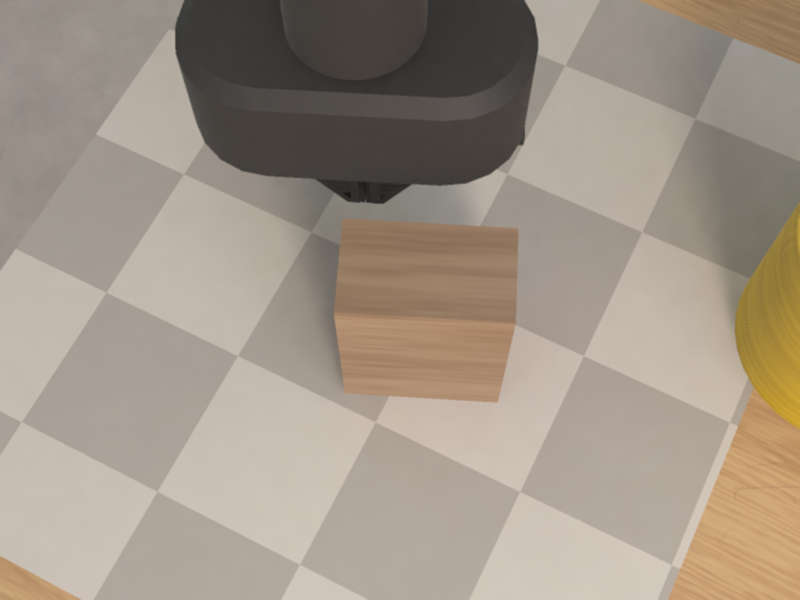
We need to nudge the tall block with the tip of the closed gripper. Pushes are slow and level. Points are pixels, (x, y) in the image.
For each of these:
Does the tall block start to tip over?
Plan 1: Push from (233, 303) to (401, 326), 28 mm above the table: No
